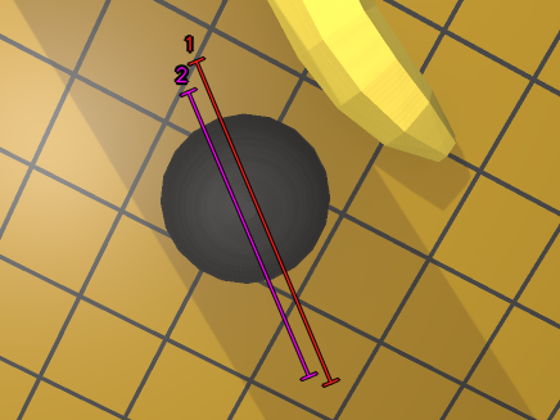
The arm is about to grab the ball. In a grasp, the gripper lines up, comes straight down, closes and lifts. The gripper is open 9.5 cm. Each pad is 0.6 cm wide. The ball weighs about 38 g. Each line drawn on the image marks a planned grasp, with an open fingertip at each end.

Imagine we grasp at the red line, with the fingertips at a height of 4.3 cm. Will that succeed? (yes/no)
no
